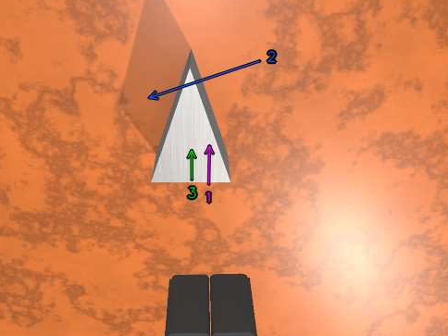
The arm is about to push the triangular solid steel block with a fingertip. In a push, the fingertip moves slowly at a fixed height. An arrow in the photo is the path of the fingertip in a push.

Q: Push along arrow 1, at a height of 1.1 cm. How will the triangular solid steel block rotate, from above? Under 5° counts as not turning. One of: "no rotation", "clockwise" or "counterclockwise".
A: counterclockwise
